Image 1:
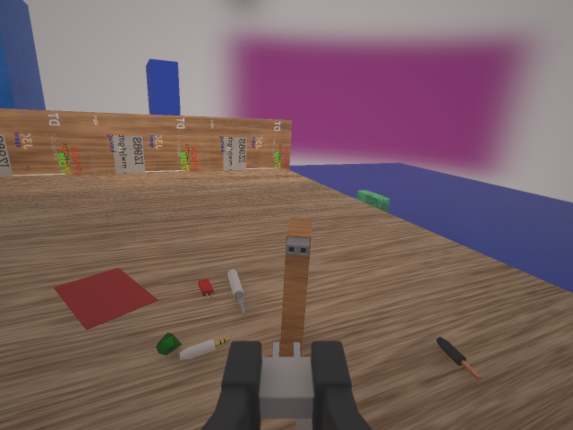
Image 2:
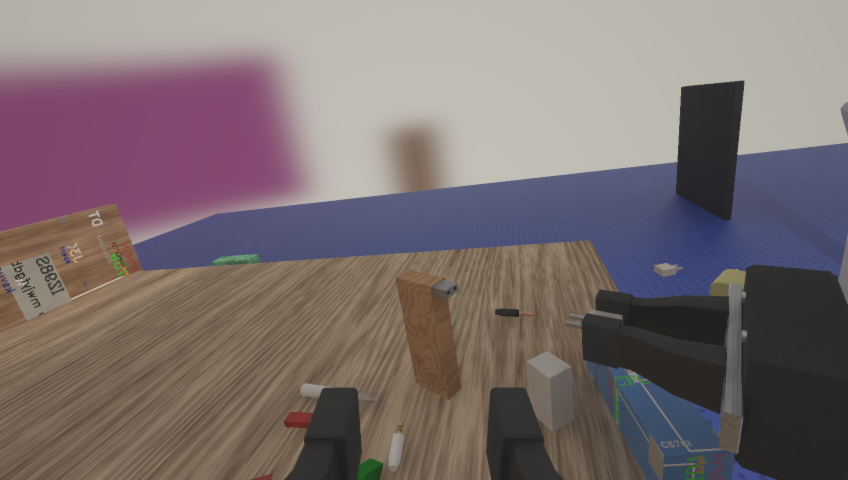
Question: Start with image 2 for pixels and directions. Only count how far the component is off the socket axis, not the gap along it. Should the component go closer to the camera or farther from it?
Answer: Closer
